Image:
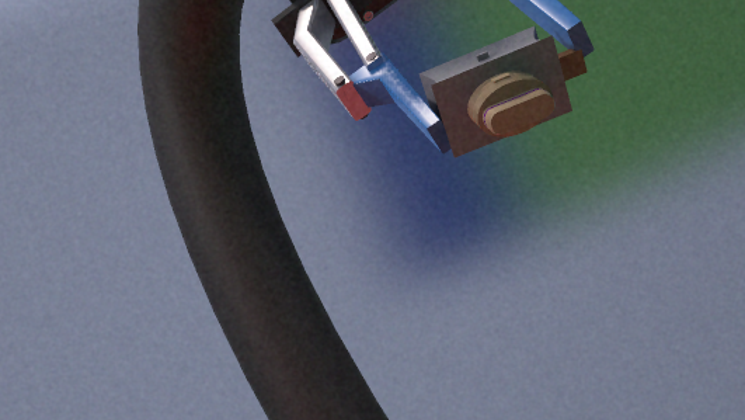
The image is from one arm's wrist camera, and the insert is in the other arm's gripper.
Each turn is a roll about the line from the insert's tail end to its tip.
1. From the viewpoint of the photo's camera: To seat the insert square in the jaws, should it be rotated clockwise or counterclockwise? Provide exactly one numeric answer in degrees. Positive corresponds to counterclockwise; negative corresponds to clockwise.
14

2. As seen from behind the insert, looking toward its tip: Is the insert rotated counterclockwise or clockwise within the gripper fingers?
counterclockwise

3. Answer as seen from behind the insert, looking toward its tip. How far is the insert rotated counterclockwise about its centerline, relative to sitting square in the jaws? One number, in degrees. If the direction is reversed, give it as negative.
14

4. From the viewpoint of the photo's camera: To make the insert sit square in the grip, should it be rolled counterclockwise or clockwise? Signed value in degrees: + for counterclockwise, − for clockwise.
14
